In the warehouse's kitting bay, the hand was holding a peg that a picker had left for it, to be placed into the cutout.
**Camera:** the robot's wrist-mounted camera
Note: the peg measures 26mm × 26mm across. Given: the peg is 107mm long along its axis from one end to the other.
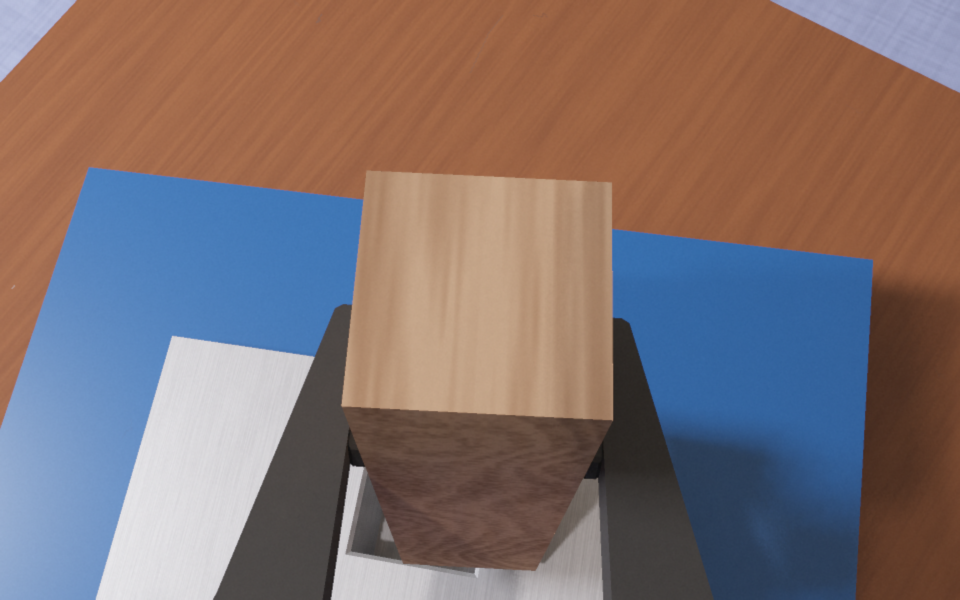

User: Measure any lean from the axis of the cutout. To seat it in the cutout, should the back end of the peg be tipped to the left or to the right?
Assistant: left
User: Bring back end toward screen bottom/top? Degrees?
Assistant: Toward screen bottom, 3°
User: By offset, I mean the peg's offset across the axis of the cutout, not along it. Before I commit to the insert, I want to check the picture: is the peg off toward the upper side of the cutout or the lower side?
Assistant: It's off toward the lower side in the picture.
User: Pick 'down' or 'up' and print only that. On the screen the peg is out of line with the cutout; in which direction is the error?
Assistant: down
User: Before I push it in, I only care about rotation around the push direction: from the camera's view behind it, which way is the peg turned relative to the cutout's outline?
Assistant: Counterclockwise
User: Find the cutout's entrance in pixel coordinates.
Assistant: (423, 498)
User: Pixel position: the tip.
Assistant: (472, 501)
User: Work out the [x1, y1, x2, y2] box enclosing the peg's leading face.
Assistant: [403, 434, 538, 571]
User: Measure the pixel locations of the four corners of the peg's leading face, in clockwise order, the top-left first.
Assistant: (412, 434), (538, 441), (535, 571), (403, 563)
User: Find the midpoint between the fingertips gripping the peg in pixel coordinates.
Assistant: (481, 320)
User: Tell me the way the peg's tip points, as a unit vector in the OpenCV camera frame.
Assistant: [-0.01, 0.39, 0.92]
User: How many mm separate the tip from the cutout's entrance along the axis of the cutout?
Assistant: Can't tell exactly from nearly end-on: roughly 0 to 15 mm. A look from the side would help.
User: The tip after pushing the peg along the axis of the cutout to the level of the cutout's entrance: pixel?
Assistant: (478, 509)
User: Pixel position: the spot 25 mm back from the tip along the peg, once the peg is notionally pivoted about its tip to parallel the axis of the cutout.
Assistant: (457, 480)
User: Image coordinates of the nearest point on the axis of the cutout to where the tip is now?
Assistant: (414, 489)
